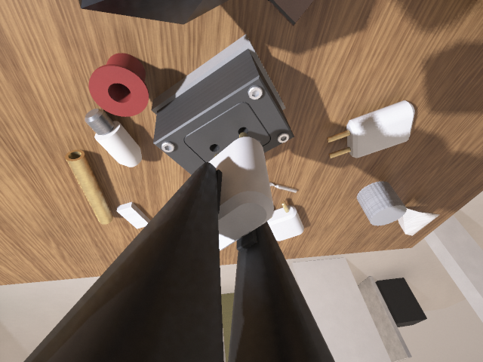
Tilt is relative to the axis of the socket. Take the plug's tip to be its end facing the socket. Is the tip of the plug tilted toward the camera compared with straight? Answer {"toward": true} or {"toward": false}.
{"toward": false}
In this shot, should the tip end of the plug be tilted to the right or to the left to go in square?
It should be tilted to the left.
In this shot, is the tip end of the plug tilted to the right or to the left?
It's tilted to the right.
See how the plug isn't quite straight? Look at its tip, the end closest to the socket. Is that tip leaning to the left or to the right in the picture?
Right
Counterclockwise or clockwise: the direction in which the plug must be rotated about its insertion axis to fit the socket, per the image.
clockwise
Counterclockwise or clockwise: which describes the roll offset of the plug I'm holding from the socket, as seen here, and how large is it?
Counterclockwise, 10.0°.
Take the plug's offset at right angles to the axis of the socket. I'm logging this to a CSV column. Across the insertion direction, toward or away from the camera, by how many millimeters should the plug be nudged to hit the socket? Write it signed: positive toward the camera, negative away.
1
